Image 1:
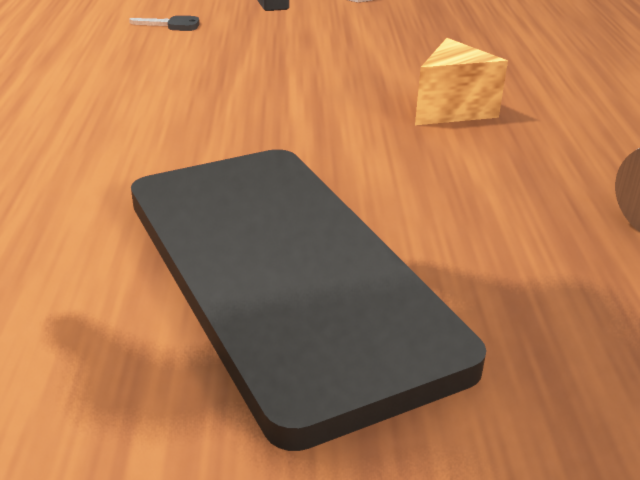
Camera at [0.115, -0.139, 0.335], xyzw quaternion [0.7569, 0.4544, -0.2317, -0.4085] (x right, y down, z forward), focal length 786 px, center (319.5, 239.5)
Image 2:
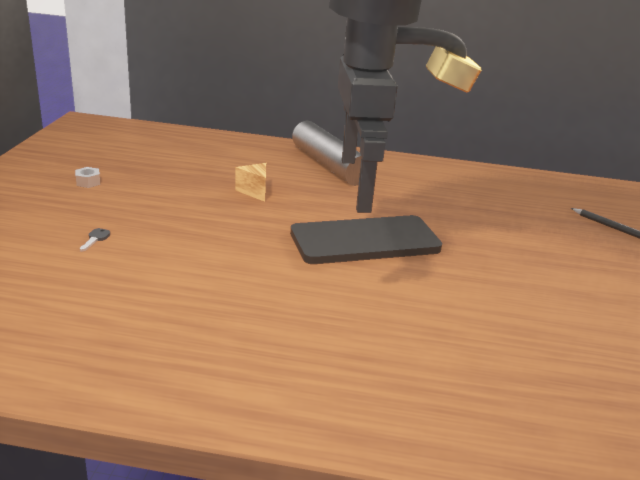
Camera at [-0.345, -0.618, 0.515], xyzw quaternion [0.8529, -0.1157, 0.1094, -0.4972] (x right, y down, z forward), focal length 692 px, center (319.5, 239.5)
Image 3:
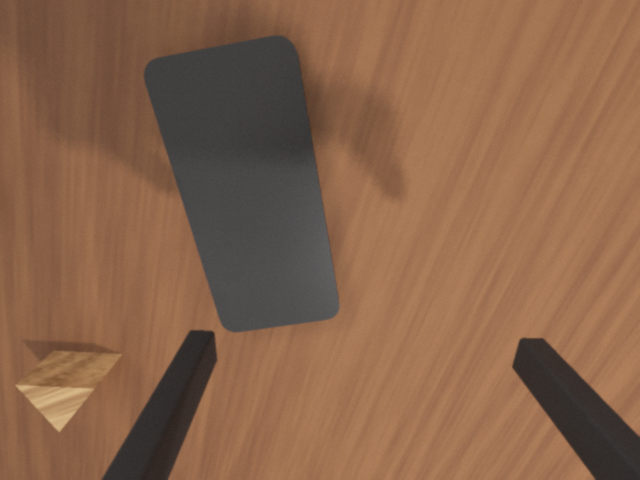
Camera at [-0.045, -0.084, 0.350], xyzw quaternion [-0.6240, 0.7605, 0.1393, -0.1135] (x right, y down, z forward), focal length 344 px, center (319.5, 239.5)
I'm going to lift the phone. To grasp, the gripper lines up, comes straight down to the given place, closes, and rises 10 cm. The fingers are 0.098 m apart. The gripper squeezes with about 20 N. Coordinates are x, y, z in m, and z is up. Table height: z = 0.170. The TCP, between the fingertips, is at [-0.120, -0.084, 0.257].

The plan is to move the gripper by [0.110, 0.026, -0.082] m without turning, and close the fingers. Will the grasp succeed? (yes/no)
no

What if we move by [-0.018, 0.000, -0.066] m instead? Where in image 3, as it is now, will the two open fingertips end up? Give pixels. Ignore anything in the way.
[262, 292] and [448, 297]

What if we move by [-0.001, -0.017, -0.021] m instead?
[276, 305] and [530, 311]

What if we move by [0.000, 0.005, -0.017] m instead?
[216, 318] and [477, 324]

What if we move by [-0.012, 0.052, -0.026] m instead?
[123, 350] and [356, 355]
